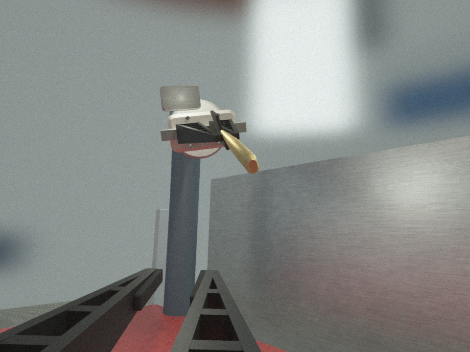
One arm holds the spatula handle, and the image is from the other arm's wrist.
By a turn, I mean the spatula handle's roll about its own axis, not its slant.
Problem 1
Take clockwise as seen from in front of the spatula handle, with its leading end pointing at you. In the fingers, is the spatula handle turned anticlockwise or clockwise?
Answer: Anticlockwise

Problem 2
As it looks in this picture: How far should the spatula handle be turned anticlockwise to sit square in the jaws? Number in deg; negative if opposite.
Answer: -14
